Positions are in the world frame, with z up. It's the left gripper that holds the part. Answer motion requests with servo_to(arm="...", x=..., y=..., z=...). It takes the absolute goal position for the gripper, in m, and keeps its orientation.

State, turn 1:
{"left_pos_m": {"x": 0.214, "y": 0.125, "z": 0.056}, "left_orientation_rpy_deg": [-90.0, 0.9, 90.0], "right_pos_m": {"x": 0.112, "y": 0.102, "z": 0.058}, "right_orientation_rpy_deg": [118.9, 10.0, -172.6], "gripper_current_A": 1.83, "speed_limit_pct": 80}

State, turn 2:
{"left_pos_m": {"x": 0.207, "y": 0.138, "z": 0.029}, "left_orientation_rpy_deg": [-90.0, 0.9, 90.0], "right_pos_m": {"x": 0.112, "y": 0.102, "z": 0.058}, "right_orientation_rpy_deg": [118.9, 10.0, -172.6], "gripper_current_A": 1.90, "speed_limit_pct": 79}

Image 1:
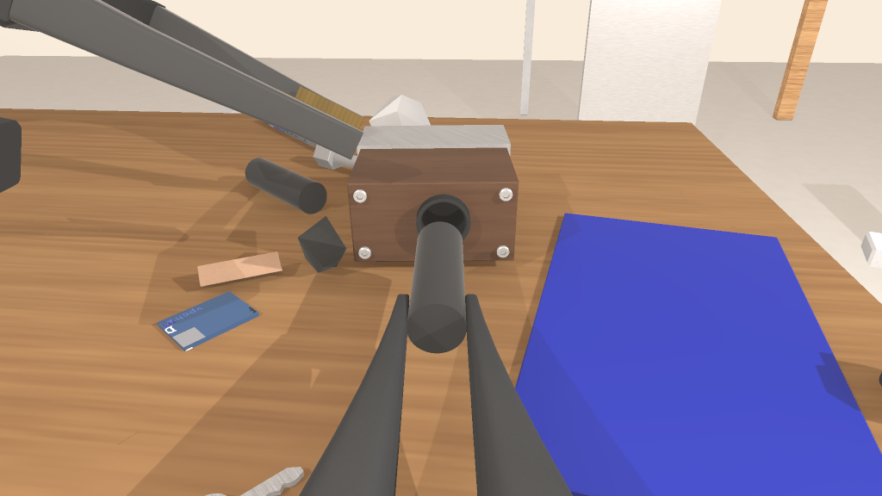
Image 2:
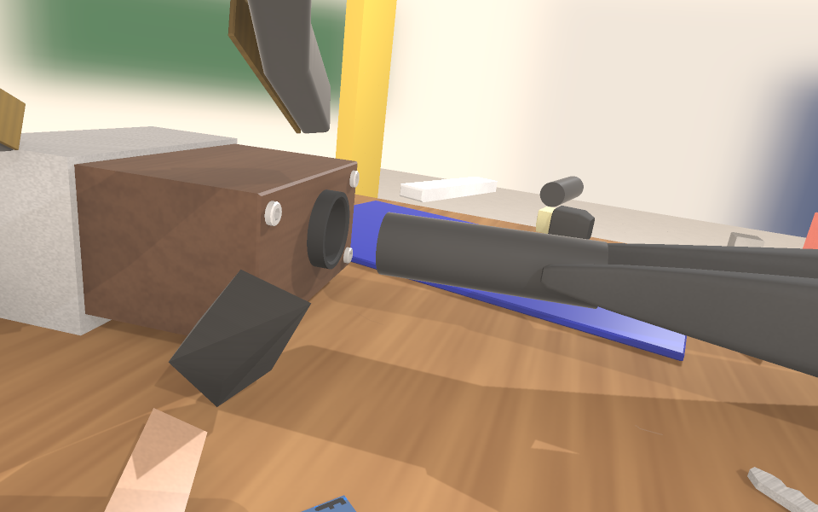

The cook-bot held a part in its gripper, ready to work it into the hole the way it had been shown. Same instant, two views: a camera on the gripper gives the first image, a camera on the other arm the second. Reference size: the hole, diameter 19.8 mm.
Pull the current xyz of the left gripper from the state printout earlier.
{"x": 0.207, "y": 0.138, "z": 0.029}
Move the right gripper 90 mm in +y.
servo_to(arm="right", x=0.112, y=0.192, z=0.058)
